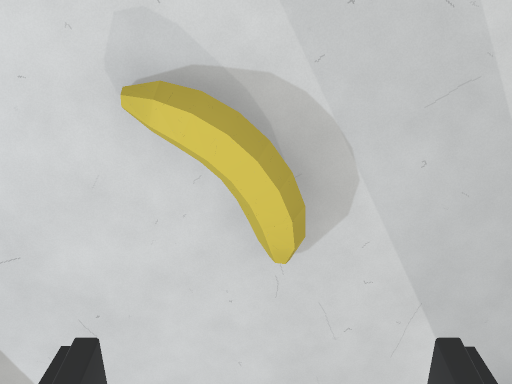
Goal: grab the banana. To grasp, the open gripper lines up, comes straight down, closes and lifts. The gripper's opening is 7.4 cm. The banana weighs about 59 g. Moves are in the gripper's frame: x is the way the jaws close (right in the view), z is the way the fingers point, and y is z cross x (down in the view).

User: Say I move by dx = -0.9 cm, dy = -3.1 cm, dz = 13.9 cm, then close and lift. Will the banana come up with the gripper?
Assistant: No.

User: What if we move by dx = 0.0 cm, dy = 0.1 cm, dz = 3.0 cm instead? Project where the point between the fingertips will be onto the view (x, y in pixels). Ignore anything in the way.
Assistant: (265, 287)

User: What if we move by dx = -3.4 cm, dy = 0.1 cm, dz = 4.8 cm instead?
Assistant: (158, 254)

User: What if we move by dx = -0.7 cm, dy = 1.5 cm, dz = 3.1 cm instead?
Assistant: (242, 324)
